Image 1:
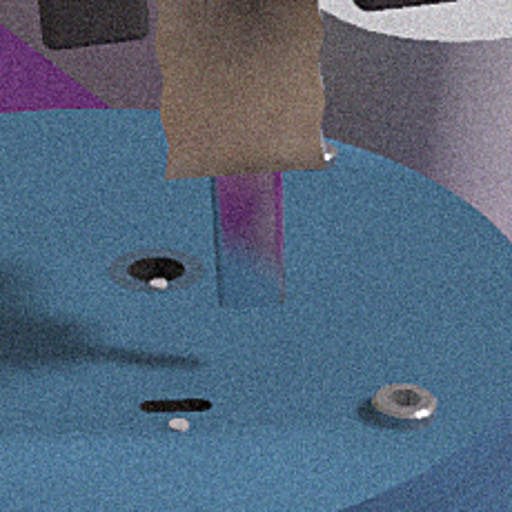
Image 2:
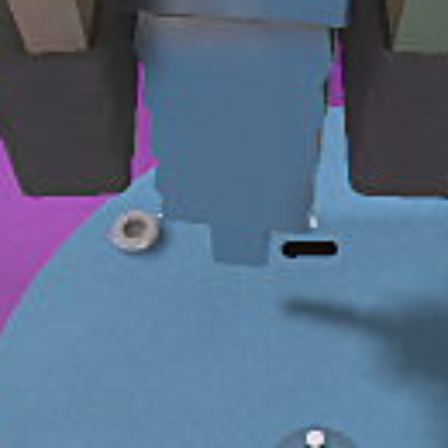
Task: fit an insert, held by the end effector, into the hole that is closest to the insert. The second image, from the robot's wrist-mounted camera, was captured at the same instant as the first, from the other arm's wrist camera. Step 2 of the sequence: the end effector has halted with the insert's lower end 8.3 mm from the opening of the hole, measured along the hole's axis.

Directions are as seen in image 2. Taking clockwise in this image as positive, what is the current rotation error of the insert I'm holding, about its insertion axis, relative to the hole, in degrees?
+6°
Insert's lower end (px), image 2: [240, 257]
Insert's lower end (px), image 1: [252, 303]
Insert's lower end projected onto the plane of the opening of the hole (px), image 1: [249, 371]
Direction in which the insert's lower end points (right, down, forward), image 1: [0.13, 0.86, 0.49]

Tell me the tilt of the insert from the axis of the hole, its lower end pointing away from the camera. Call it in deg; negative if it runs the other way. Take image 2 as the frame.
5

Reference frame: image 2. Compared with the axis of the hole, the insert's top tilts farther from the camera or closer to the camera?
Closer
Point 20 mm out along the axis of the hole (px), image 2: [307, 151]
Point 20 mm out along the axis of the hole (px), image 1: [178, 232]

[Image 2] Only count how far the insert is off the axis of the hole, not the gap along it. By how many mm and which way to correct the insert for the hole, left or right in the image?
8.7 mm right

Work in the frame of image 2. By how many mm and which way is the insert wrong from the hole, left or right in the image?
8.7 mm left

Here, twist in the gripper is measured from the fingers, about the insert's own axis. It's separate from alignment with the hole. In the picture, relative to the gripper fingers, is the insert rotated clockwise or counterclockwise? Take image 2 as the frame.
It's rotated clockwise.

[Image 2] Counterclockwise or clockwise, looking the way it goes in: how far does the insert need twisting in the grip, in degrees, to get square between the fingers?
counterclockwise, 6 degrees
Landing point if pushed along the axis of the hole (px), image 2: [244, 293]
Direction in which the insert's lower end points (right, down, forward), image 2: [0.02, 0.29, 0.96]
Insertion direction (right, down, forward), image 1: [0.06, 0.83, 0.56]
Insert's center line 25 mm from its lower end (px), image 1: [240, 69]
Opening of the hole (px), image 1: [175, 405]

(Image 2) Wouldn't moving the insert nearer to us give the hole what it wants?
No
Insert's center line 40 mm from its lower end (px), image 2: [240, 27]
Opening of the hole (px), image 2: [309, 249]

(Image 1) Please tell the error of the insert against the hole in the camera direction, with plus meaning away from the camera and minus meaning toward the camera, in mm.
+7.4 mm

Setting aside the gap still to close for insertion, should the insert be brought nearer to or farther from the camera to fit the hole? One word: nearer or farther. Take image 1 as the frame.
nearer

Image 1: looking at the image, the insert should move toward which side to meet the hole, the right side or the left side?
the left side

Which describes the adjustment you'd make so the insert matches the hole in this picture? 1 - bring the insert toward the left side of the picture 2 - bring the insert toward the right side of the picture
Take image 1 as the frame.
1
